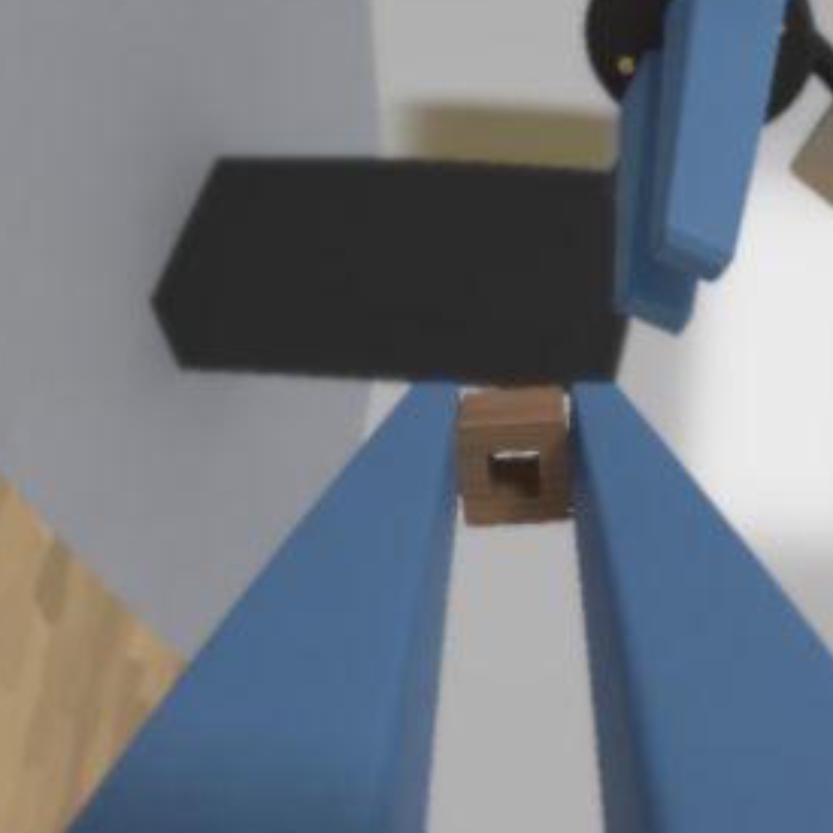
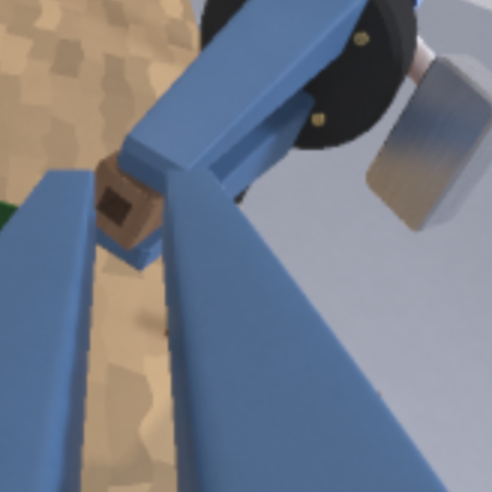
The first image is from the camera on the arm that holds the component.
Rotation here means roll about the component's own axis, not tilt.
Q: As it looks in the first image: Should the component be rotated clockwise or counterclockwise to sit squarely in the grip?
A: Clockwise
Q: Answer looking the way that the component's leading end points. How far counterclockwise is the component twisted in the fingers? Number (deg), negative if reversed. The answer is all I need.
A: +4
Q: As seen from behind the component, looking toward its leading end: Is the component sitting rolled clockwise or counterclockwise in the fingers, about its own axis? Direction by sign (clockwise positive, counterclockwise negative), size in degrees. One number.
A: -4
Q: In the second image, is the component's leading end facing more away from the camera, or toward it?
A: Toward
